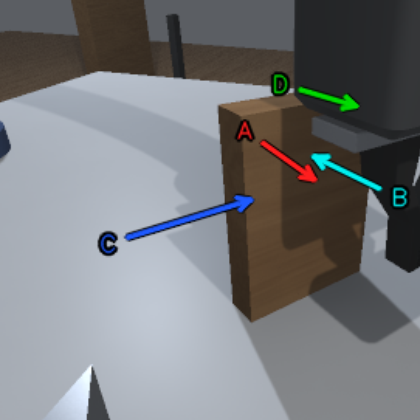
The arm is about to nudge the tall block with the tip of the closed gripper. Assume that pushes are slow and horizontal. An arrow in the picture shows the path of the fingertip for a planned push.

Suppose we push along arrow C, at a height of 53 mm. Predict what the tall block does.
It slides along with almost no turn.
